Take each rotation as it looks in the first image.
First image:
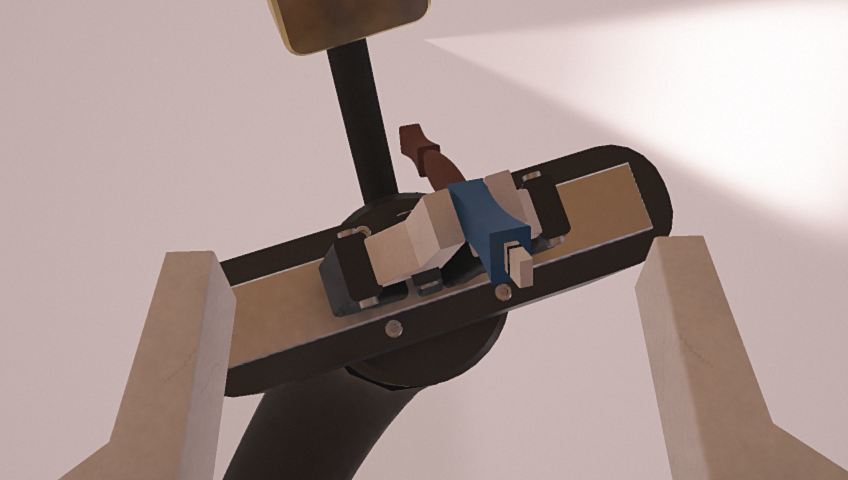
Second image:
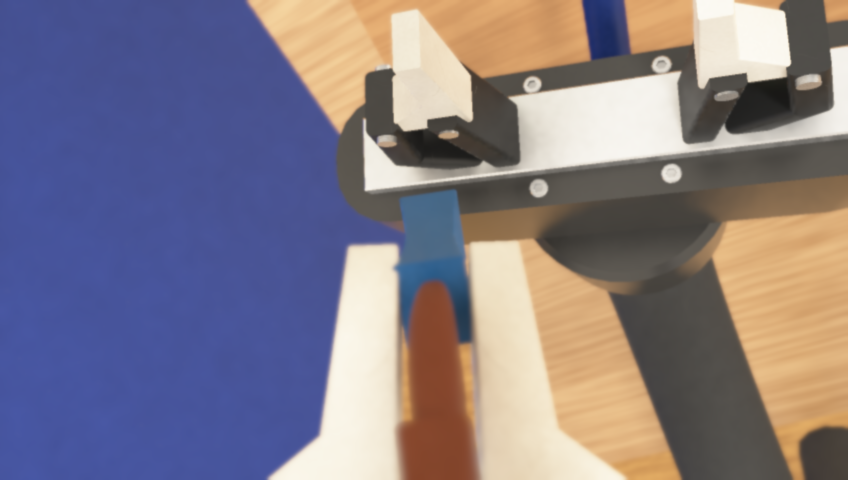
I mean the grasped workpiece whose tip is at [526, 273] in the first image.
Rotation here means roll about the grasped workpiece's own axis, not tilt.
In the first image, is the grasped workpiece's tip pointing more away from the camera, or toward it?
toward
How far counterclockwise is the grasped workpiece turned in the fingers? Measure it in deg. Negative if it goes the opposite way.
-7
